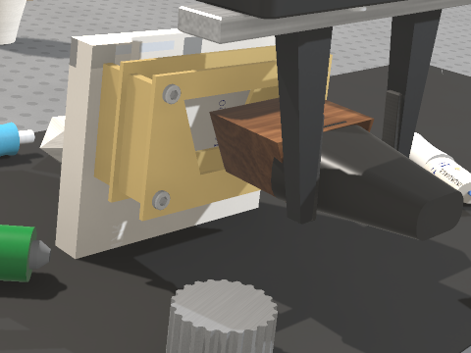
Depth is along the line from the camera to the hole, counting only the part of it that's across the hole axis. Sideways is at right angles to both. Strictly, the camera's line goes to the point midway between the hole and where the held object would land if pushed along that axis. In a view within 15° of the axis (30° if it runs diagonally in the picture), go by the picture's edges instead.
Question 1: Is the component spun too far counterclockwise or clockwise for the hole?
Counterclockwise
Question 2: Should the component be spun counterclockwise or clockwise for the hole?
Clockwise
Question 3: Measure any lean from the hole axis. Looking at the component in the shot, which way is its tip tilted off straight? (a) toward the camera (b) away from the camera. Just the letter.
b
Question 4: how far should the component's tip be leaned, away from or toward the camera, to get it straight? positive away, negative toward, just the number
-2.3°
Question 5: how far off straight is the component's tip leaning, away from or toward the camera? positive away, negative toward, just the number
+2.3°
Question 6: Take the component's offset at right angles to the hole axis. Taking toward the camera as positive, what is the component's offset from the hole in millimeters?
-4 mm
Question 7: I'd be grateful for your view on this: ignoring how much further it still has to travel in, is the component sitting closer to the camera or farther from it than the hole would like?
farther
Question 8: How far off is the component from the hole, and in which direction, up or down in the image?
2 mm up
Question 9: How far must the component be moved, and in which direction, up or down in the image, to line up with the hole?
2 mm down
